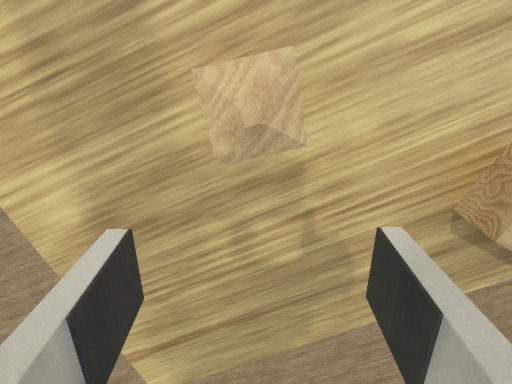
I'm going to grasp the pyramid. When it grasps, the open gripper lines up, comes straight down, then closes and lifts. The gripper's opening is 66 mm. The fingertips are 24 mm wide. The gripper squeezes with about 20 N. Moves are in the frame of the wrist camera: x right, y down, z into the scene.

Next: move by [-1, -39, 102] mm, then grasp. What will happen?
It slips out of the fingers as they lift.

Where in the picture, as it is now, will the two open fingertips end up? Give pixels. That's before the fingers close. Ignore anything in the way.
[198, 161] and [308, 160]

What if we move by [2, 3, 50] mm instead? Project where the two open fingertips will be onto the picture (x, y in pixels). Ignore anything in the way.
[184, 246] and [335, 245]

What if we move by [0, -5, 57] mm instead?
[183, 227] and [327, 226]

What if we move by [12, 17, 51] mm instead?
[207, 278] and [356, 277]

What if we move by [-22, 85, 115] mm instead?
[168, 357] and [271, 356]
